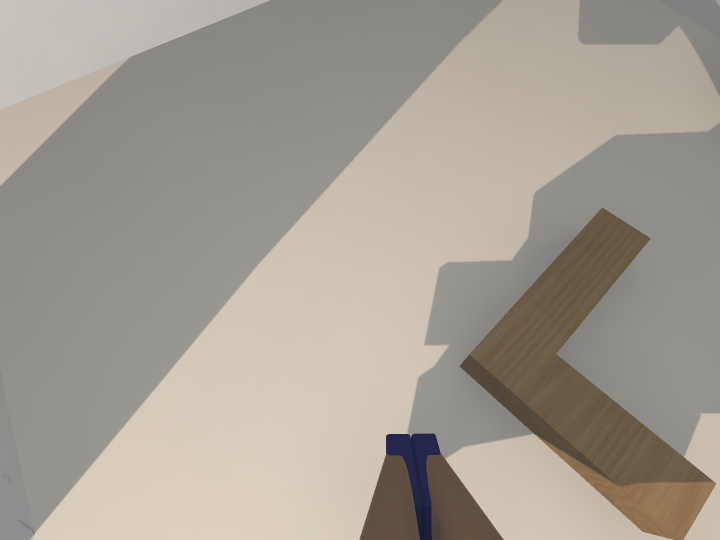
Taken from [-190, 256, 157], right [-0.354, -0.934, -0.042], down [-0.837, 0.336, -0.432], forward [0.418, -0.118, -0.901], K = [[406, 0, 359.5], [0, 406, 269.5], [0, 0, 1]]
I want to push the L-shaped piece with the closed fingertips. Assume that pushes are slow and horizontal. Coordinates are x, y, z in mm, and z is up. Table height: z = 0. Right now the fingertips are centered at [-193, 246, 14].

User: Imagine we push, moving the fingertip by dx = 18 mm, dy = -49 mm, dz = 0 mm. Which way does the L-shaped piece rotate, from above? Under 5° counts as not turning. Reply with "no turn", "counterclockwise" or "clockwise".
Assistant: clockwise

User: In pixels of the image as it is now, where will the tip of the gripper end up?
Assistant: [519, 355]

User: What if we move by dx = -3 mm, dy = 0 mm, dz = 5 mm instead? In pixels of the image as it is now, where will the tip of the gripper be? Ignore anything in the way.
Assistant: [415, 469]
